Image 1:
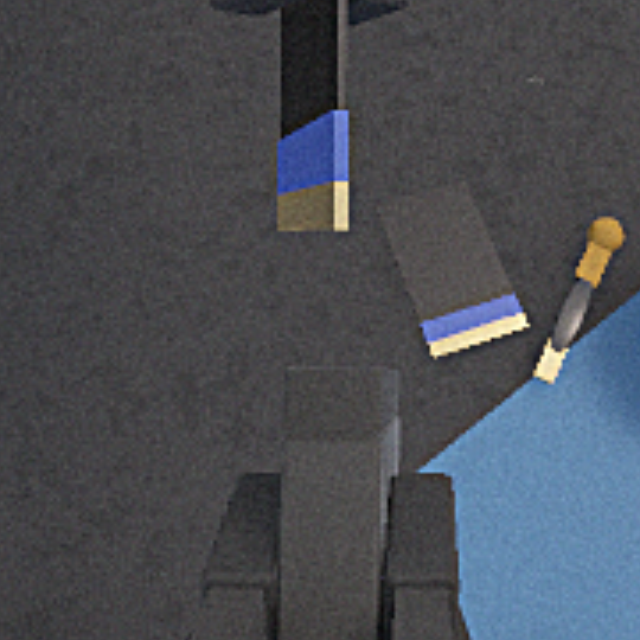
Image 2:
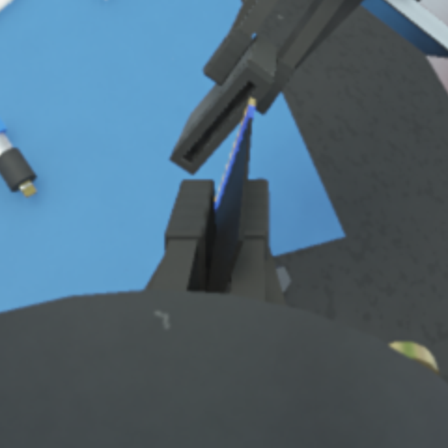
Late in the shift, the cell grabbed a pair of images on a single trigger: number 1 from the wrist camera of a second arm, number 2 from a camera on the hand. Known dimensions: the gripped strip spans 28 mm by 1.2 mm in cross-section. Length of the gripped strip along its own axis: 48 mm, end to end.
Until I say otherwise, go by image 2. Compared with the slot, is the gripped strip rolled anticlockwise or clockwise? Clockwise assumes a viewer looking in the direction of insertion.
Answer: Anticlockwise

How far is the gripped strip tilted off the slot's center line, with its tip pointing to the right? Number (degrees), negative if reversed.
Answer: -3

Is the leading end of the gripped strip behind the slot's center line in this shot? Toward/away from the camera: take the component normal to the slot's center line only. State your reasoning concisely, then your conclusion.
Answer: Image 2: tip at [233, 153], slot at [218, 124]
Image 1: tip at [307, 229], slot at [352, 368]
Let g be the gap along the axis, d the offset away from image 2's camera, and s the offset to the right in image 2
s ≈ 5.5 mm
In image 2 it looks 5.1 mm out along the axis: 0.54 g + 0.84 d - 0.03 s = 5.1
In image 1 it looks 13.4 mm out along the axis: 1.0 g = 13.4
Solving: g = 13.4 mm, d = -2.3 mm
Answer: No

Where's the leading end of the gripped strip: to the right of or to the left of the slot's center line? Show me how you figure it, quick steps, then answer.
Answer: Tip at [233, 153], slot at [218, 124]
Gap along the axis ≈ 13.4 mm
Pushed straight in, it lands at [241, 122]
Its miss has a component of 21.9 px to the right
Scale that way ≈ 3.96 px/mm
Offset = 21.9 / 3.96 = 5.5 mm
Answer: Right

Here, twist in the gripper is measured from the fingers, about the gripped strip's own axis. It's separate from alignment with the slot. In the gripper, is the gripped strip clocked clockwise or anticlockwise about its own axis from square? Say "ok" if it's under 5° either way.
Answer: Clockwise

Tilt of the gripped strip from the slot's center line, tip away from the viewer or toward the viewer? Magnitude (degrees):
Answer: 8° away

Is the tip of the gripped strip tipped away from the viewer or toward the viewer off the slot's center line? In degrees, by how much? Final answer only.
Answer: 8° away
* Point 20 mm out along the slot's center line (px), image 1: [356, 173]
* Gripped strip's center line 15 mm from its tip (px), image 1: [308, 77]
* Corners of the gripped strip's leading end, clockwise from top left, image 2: [249, 97], [255, 99], [218, 206], [213, 204]
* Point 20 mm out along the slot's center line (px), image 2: [201, 172]
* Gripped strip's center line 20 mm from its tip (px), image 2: [226, 205]
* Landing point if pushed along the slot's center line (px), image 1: [303, 368]
